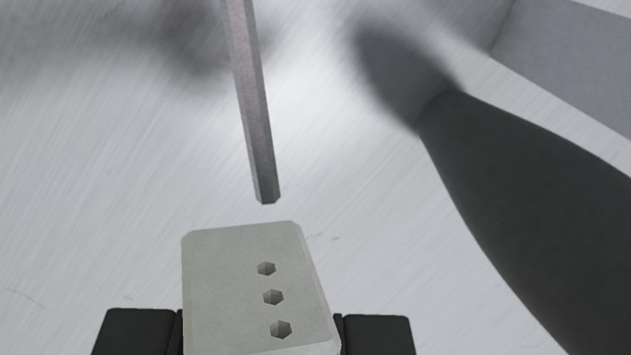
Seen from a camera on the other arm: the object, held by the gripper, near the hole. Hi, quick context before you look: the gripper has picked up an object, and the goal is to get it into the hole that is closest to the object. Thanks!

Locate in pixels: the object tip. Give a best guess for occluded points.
(268, 199)
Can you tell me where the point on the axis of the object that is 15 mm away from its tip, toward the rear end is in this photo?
(250, 90)
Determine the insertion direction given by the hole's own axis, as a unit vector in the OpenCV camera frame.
[-0.04, 0.80, 0.59]
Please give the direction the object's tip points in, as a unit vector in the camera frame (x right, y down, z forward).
[0.09, 0.82, 0.57]
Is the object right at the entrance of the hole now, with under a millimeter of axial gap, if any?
No
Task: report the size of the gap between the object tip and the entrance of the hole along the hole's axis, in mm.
27.1
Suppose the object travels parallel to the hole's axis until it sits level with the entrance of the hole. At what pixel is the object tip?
(269, 331)
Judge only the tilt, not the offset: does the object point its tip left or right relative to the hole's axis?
Right
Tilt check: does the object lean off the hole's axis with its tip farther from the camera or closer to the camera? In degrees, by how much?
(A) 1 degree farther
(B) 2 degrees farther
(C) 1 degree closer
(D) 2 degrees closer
D
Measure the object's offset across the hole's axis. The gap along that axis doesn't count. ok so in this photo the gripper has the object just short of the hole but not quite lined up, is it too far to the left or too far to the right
too far to the left
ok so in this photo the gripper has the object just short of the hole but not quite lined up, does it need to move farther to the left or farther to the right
farther to the right
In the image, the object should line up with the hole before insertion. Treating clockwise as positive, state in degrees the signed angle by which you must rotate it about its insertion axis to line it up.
+21°
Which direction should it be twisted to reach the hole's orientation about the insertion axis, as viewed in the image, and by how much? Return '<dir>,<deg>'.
clockwise,21
